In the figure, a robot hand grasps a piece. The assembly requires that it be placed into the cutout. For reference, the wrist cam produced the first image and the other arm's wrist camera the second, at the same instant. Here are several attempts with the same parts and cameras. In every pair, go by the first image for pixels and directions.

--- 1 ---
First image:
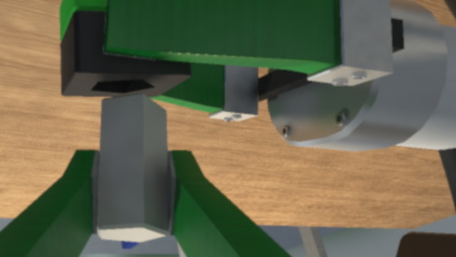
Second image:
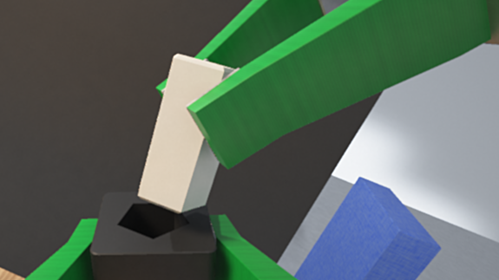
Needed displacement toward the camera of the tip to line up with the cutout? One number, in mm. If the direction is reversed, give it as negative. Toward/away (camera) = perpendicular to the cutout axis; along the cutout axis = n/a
-4.5
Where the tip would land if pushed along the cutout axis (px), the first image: [130, 83]

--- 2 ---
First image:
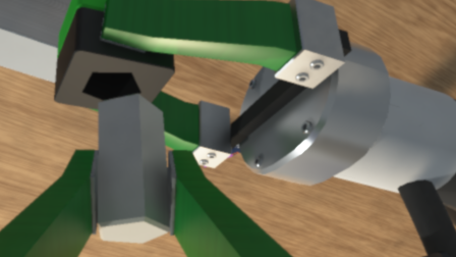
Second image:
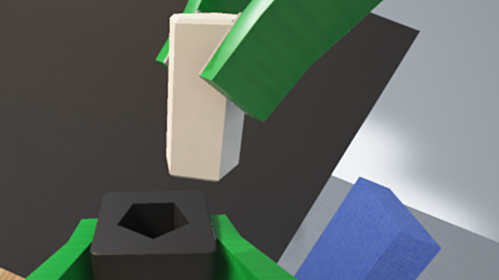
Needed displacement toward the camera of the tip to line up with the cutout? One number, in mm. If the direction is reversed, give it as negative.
-13.8
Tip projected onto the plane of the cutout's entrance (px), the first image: [126, 66]
